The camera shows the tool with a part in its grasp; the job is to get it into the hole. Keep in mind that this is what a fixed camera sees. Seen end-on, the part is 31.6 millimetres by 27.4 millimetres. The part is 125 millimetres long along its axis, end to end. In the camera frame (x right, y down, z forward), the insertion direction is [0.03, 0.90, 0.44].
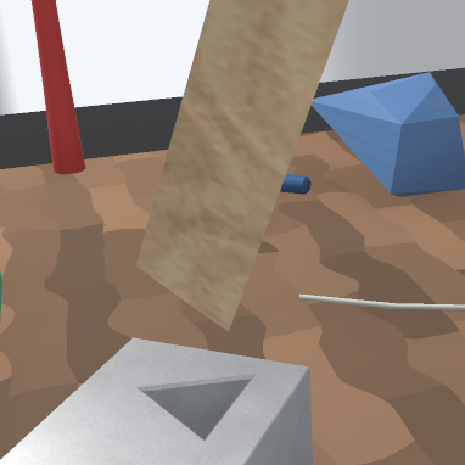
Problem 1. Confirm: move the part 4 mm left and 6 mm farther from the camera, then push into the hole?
Not yet. Tilt the part's tail end 20° left and 9° farther from the camera, pivoting on its leading end. Roll it 17° clockwise, as seen from its tail end. Then make that move, and slide it straight in.

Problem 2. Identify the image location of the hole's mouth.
x=199, y=399

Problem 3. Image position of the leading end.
x=203, y=288

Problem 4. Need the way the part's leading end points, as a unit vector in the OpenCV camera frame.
[-0.32, 0.81, 0.50]

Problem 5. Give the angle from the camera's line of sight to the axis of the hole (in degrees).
57°

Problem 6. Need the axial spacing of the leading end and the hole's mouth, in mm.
37 mm

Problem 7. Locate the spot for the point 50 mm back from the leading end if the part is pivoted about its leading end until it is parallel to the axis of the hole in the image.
x=186, y=95

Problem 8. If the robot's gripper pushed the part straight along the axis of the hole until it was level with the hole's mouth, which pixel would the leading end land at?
x=214, y=408
